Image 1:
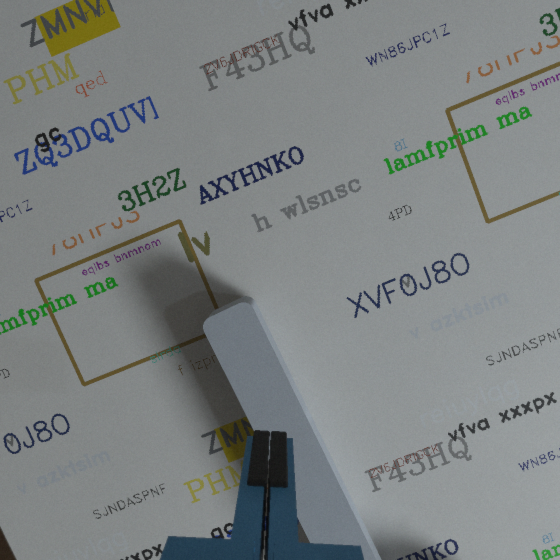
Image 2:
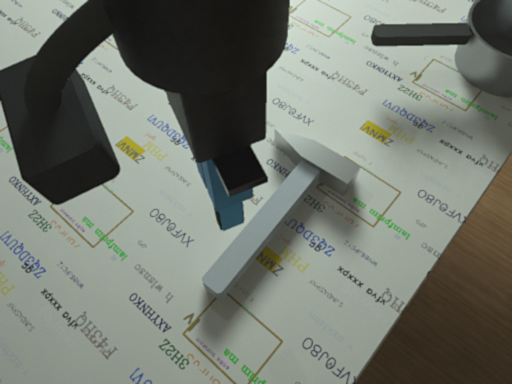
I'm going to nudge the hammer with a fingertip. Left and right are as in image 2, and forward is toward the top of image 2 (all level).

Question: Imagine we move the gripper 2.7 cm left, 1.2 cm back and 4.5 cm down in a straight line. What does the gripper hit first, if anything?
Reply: Nothing
